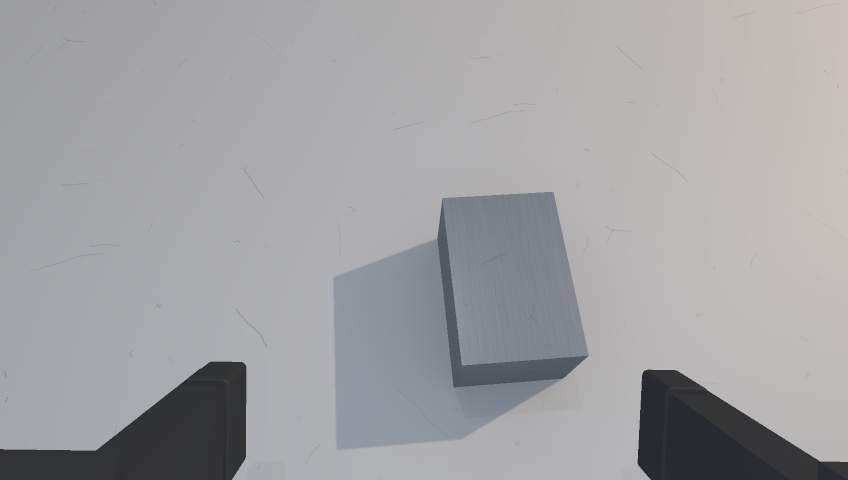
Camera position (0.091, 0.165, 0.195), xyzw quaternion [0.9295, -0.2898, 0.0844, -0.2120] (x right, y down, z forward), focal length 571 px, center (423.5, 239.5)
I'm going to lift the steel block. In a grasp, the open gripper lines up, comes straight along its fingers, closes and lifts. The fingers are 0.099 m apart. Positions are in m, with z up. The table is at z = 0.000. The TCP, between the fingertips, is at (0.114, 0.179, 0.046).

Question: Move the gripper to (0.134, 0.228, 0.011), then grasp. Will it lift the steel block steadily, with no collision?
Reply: No.

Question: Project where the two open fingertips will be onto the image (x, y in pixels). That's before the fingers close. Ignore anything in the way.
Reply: (260, 275) and (546, 281)

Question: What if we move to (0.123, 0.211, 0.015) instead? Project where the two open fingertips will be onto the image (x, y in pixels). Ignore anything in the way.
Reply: (252, 328) and (557, 334)

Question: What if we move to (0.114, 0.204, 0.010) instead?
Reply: (239, 367) and (545, 373)

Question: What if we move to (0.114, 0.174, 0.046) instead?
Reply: (257, 431) and (654, 437)

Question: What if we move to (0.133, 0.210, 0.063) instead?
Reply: (245, 253) and (634, 262)

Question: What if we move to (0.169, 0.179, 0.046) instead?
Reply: (428, 294) and (779, 301)

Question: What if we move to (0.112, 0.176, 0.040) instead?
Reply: (252, 430) and (633, 436)
